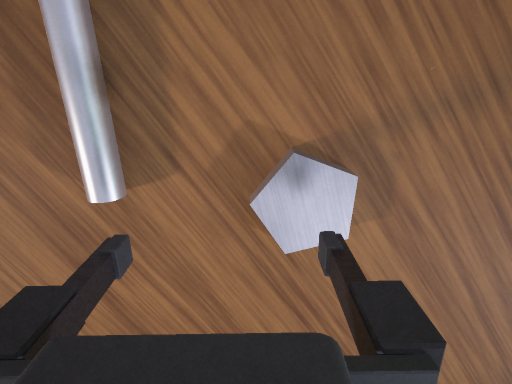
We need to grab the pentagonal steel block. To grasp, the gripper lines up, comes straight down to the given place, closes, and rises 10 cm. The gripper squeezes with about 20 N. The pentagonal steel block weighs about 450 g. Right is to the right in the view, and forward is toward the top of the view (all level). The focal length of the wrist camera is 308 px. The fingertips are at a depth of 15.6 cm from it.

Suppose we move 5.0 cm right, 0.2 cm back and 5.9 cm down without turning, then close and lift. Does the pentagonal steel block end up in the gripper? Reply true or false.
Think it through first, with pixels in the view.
Open fingertips: (236, 207) and (373, 204)
Their height above the table: 0.8 cm
Way in: clear.
The fingers overlap it by 0.8 cm from their tips.
Width at the pads: 6.9 cm
Once gripped, the pads press on it head-on.
Weight: about 450 g
Center of mass: (305, 202), 0.3 cm horizontally from the middle of where it's gripped
The pads can hold that.
Answer: true

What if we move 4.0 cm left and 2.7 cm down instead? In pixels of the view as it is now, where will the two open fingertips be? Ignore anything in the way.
(82, 224) and (242, 222)

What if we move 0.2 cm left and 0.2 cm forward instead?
(127, 243) and (314, 240)

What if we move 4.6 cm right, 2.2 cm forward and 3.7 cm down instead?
(226, 184) and (385, 182)

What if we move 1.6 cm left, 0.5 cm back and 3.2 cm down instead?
(125, 229) and (281, 226)
